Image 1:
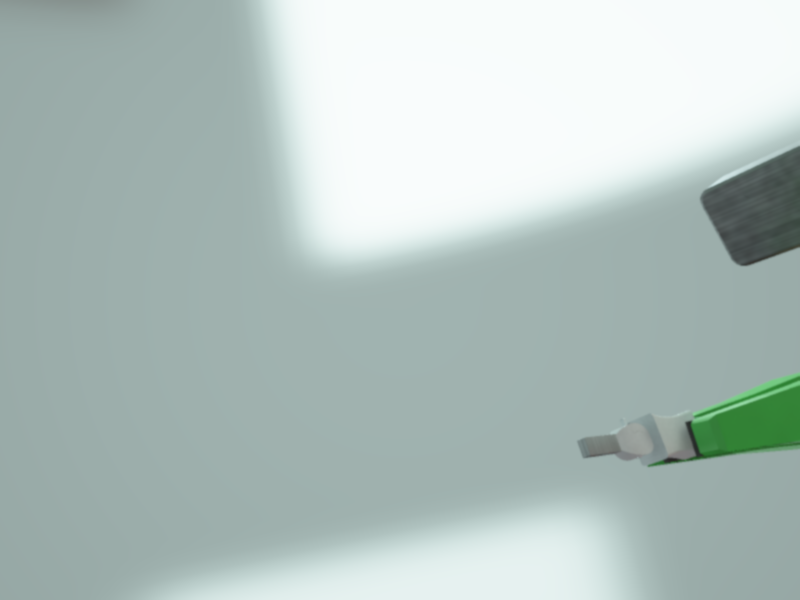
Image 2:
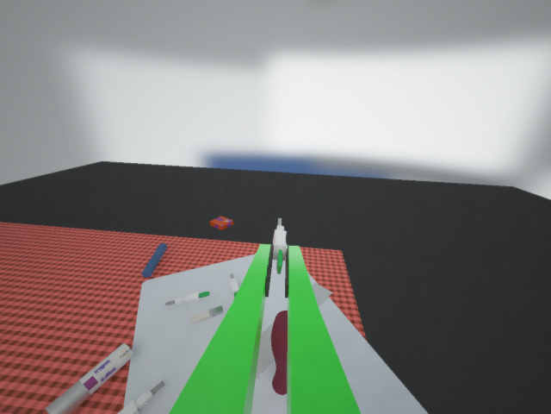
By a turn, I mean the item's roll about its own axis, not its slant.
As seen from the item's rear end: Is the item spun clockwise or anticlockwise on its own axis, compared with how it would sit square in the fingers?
clockwise
